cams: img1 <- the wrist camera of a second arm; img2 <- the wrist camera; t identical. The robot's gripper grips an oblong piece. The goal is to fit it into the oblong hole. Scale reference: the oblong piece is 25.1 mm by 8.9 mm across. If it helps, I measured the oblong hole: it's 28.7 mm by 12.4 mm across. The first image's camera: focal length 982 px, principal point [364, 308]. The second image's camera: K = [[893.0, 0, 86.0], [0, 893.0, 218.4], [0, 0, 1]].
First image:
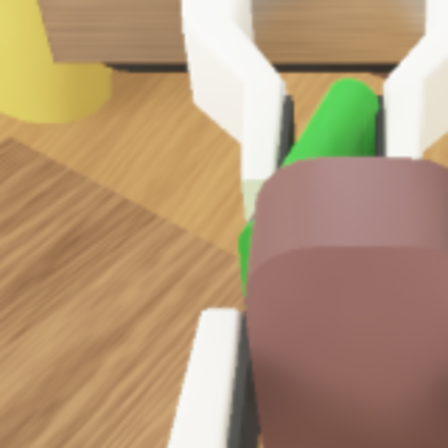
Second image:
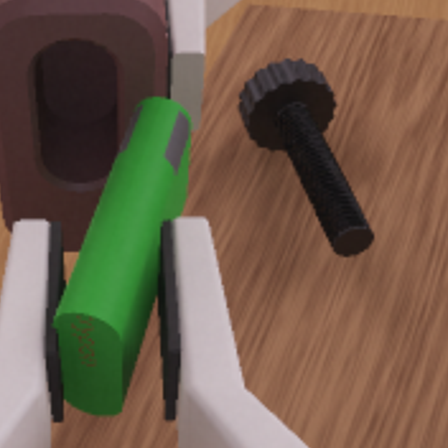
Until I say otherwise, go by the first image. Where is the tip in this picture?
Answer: [271, 294]
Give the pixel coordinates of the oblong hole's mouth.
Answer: [362, 272]
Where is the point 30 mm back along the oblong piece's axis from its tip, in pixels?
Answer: [335, 175]
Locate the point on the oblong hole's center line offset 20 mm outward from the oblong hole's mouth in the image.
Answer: [362, 179]
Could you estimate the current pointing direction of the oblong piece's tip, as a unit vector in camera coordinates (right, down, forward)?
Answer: [-0.28, 0.66, -0.70]
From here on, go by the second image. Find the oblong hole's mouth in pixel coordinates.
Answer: [77, 121]
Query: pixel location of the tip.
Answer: [161, 157]
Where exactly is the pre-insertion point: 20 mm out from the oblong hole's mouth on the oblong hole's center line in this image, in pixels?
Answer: [76, 215]
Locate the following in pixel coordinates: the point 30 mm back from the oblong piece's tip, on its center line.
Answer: [109, 310]
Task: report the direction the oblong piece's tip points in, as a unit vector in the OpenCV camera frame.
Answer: [0.29, -0.74, 0.61]
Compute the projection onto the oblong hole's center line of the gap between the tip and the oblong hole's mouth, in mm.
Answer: 1.9 mm
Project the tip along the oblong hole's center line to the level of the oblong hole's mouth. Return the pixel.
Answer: [160, 149]
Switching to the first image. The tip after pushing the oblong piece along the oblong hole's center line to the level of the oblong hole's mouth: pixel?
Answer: [270, 304]
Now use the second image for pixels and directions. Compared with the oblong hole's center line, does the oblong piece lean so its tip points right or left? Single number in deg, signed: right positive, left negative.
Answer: 17
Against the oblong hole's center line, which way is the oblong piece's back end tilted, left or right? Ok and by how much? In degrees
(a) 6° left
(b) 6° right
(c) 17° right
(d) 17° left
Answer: d
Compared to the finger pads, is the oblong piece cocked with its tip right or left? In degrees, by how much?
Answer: right, 17°
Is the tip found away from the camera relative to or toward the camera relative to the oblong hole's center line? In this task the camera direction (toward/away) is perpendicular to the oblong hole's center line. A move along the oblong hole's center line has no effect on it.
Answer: away
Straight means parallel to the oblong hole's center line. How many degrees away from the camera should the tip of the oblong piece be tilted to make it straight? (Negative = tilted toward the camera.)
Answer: 3°
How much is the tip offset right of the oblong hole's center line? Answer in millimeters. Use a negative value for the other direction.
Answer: 12.8
